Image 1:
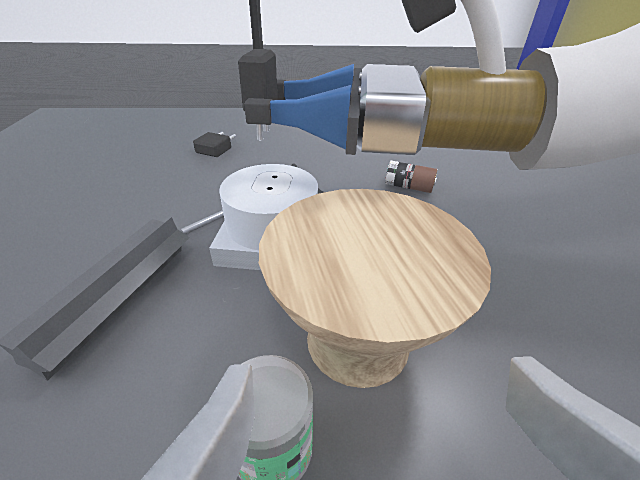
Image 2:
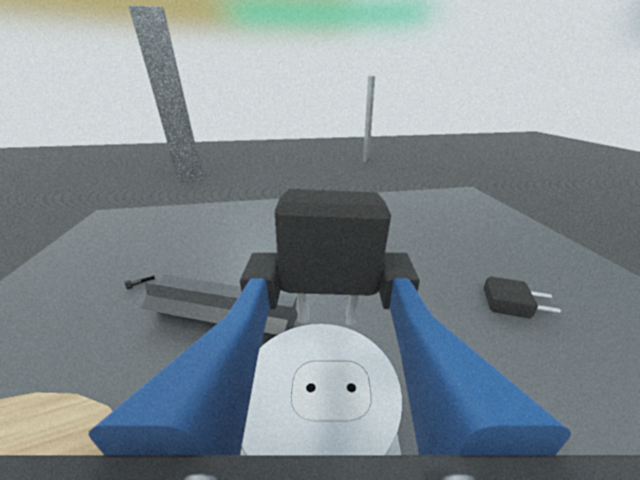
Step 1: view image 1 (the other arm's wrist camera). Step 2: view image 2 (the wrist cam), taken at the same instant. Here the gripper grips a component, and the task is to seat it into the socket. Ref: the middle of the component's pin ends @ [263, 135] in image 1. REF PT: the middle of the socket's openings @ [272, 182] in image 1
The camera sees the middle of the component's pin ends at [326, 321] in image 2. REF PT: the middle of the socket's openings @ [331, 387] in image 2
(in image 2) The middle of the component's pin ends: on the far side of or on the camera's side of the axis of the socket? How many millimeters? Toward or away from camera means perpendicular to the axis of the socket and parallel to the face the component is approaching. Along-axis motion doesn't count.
3.6 mm to the far side

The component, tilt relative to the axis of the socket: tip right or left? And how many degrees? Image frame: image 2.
2 deg left

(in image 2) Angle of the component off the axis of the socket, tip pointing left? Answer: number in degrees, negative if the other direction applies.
2

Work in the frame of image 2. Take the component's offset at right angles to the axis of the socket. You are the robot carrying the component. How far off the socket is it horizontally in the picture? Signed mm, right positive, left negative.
-1.8 mm

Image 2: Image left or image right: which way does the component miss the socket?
Image left
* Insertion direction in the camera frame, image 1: [-0.02, 0.78, 0.63]
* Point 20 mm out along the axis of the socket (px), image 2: [331, 359]
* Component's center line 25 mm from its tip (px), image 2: [329, 271]
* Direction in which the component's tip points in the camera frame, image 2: [-0.04, 0.86, 0.50]
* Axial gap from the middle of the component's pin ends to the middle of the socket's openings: 39.6 mm
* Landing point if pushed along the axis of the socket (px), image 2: [327, 380]
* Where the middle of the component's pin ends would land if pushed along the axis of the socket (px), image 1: [267, 183]
